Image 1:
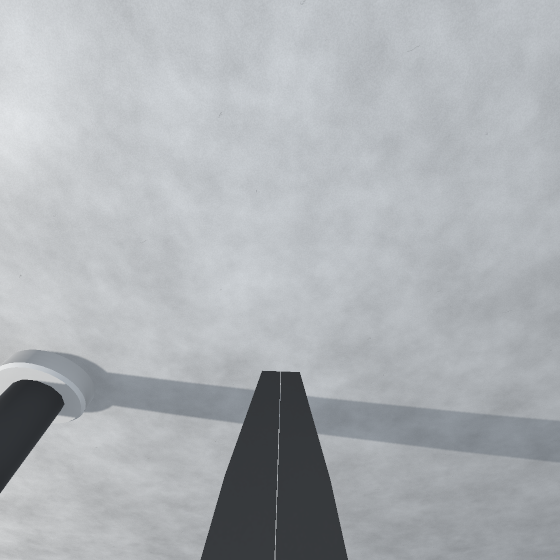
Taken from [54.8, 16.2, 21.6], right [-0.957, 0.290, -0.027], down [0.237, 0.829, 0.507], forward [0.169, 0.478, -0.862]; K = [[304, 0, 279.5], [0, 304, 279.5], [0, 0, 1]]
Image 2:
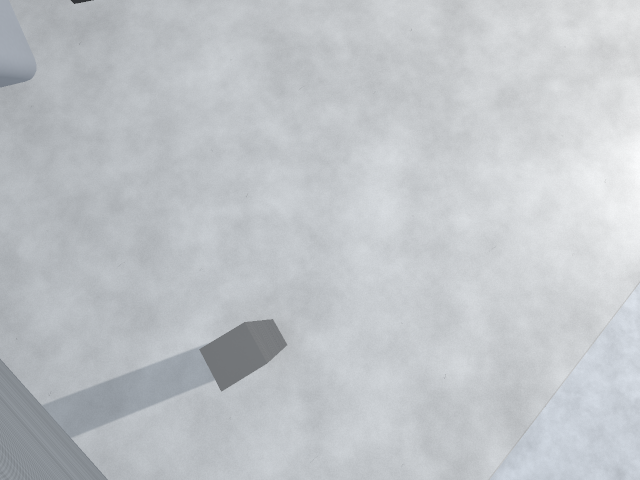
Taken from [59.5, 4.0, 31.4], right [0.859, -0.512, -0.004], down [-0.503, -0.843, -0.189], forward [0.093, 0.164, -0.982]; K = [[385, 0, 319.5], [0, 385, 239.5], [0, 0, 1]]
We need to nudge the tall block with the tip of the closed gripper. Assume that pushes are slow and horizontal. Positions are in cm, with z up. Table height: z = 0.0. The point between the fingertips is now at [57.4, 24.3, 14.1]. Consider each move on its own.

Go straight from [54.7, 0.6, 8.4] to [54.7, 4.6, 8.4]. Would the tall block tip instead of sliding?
Yes.

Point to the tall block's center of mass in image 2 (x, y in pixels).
[253, 346]

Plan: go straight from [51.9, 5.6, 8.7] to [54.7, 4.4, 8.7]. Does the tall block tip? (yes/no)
yes
